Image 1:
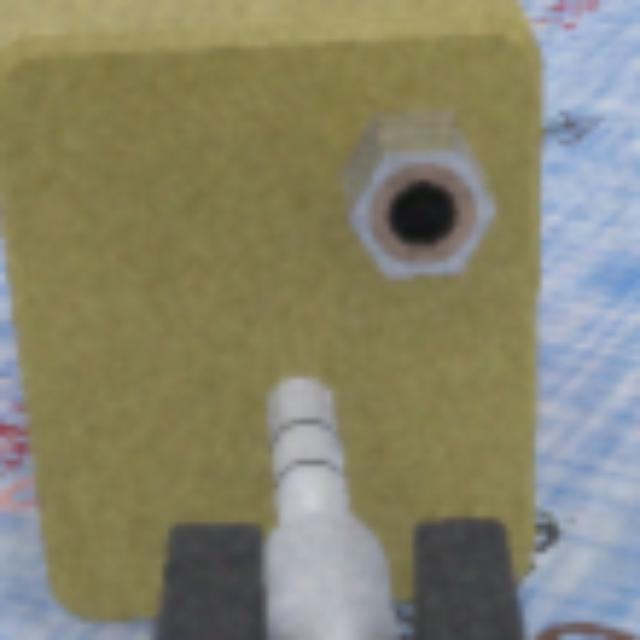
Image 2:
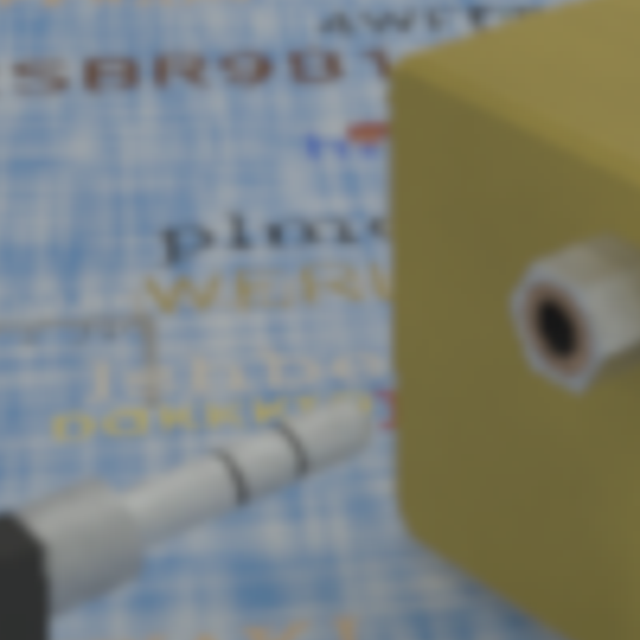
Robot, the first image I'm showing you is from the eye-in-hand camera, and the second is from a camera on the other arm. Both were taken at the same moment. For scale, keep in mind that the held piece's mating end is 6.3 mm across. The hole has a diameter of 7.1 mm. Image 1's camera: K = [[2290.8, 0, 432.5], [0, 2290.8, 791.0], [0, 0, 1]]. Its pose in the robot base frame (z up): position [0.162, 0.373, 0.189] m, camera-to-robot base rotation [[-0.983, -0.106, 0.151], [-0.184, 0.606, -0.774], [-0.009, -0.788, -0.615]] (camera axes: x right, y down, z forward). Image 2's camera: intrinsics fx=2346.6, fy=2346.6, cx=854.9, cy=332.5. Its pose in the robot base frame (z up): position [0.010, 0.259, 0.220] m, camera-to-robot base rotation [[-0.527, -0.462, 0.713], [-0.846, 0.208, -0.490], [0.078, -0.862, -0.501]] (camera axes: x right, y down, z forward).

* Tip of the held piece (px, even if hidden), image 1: (300, 403)
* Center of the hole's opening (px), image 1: (422, 214)
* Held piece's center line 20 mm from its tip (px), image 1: (313, 509)
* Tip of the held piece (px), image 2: (357, 422)
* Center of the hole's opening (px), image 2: (556, 328)
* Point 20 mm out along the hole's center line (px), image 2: (407, 396)
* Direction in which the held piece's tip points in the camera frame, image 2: [0.66, -0.33, 0.68]
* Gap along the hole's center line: 16 mm
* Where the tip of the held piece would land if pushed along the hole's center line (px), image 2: (470, 370)
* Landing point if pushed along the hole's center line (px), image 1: (289, 329)

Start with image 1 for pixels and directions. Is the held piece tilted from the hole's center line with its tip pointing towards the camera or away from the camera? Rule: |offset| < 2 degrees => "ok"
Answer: ok

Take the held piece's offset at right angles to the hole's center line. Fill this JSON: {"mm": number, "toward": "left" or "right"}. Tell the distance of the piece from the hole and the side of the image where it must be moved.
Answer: {"mm": 15, "toward": "right"}

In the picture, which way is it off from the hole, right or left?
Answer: left

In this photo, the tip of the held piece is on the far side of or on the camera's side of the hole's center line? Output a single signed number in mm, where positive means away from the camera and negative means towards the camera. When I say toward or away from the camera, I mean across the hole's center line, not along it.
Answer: 9

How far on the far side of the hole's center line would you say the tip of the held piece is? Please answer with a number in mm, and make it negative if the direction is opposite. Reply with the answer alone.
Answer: 9

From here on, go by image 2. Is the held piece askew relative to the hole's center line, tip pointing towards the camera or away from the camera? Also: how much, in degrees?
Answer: 0.1 degrees towards
